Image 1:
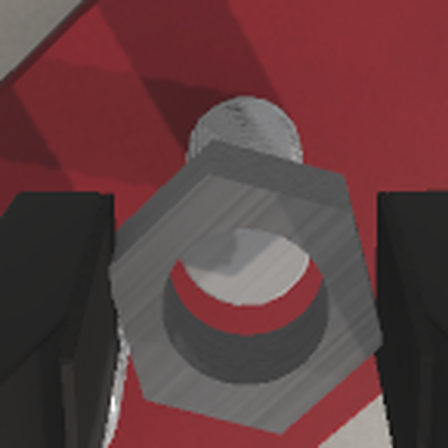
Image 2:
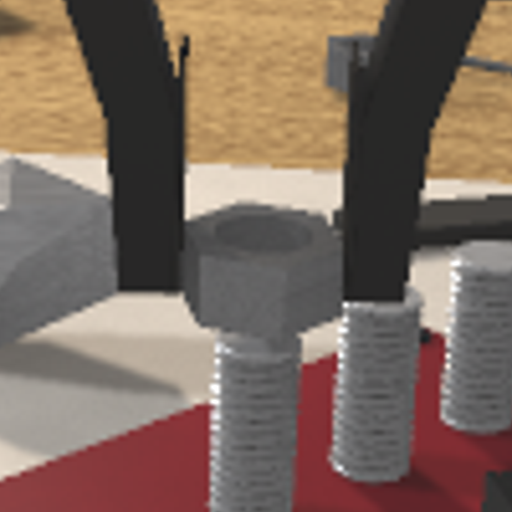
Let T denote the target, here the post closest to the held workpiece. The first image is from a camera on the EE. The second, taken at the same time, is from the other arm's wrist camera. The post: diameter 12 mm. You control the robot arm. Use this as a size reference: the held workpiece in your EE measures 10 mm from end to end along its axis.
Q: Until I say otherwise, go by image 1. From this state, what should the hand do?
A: It's lined up and straight, so guide it straight on.
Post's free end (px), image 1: (245, 245)
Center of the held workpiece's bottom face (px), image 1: (246, 263)
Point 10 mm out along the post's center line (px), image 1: (245, 290)
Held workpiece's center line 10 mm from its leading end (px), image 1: (245, 307)
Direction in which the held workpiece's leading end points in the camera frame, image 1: [-0.01, -0.25, 0.97]
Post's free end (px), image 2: (258, 338)
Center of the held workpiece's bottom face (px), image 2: (259, 305)
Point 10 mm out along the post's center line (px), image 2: (262, 269)
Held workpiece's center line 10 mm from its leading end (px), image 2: (263, 235)
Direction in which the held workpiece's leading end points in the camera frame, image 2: [-0.01, 0.88, 0.47]
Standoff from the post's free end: 5.0 mm
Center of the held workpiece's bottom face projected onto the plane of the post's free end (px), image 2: (258, 339)
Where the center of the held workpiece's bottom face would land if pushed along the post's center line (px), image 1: (246, 241)
